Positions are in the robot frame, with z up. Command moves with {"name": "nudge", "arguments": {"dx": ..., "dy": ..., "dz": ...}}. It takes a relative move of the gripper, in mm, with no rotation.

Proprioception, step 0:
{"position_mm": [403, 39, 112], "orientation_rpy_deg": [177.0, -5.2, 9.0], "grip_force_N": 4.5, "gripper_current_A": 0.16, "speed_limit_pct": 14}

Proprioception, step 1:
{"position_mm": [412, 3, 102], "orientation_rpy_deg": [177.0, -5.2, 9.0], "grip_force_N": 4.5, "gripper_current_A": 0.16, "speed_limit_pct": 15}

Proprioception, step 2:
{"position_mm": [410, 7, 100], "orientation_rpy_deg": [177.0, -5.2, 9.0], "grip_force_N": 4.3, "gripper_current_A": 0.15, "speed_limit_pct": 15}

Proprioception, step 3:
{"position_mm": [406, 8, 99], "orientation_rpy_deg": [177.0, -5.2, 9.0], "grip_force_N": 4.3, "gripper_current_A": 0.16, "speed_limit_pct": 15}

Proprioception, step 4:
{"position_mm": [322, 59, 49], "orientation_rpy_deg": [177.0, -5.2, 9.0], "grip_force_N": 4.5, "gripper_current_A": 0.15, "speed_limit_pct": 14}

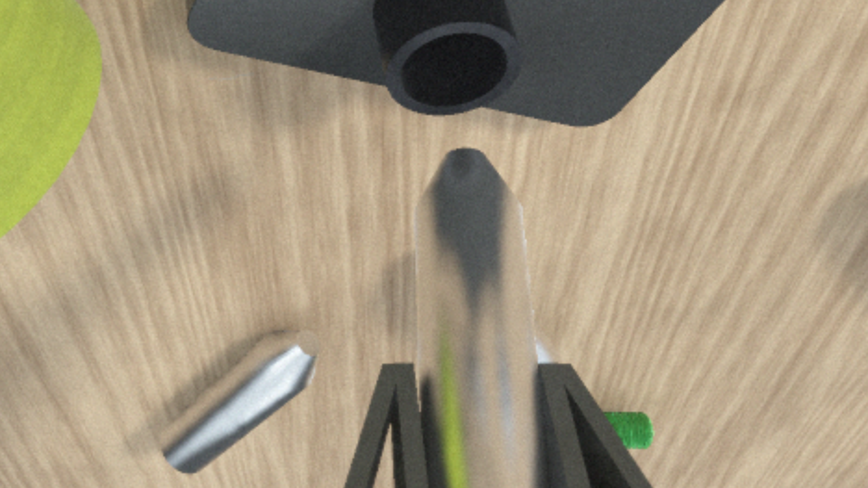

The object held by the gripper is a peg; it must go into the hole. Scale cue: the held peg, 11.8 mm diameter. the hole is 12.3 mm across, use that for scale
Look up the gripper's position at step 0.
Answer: [403, 39, 112]
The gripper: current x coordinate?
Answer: 322
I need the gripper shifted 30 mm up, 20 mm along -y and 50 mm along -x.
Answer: {"name": "nudge", "arguments": {"dx": -50, "dy": -20, "dz": 30}}
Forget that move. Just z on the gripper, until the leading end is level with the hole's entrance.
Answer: {"name": "nudge", "arguments": {"dx": 0, "dy": 0, "dz": -7}}
